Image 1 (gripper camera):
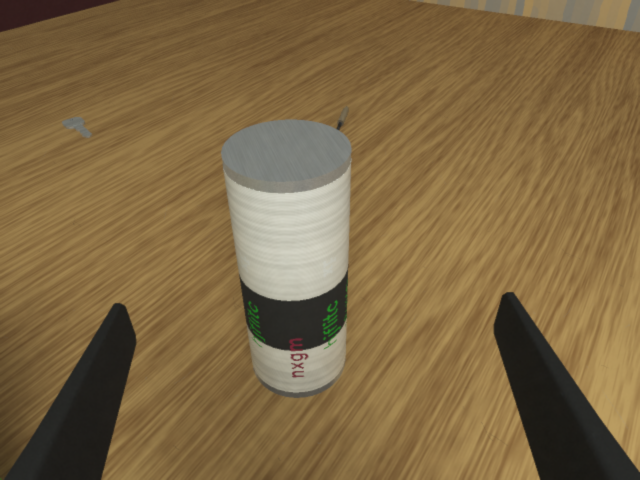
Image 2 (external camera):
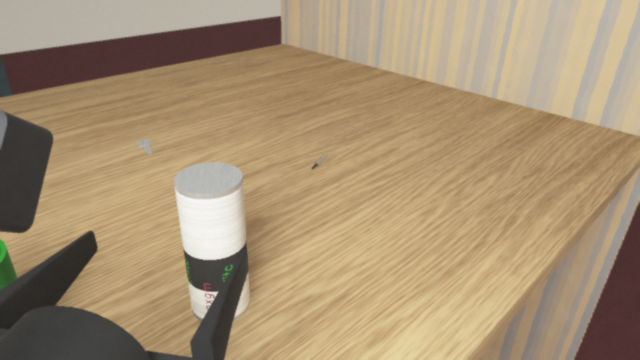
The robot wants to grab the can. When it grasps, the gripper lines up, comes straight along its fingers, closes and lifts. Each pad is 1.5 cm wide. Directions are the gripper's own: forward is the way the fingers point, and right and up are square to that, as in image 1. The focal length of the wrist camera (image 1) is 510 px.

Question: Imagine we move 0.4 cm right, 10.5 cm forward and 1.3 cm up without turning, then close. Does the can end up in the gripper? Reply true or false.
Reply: false

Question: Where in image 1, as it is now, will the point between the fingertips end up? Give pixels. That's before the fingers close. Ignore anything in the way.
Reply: [319, 106]

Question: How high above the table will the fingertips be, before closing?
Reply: 14.7 cm
